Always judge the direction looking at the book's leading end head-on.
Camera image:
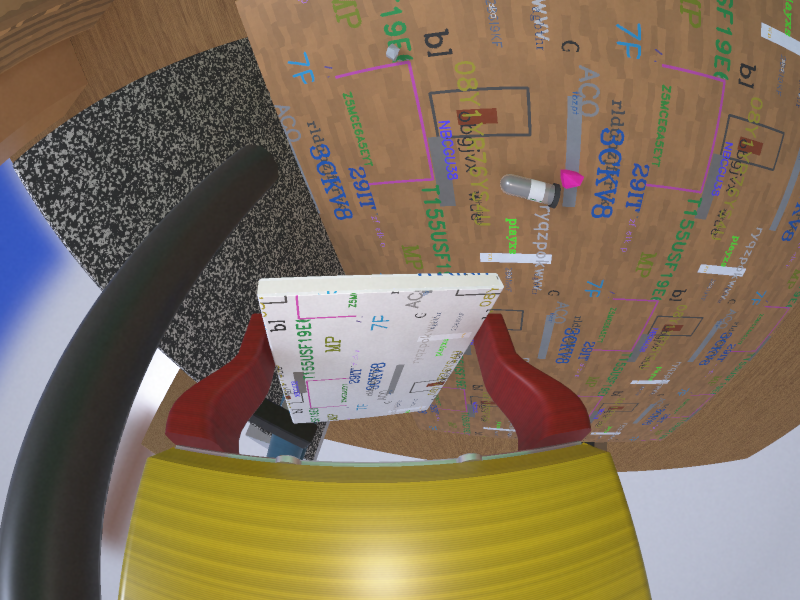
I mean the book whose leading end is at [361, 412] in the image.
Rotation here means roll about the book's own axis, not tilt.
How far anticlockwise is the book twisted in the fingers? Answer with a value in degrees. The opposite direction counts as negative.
-9.1
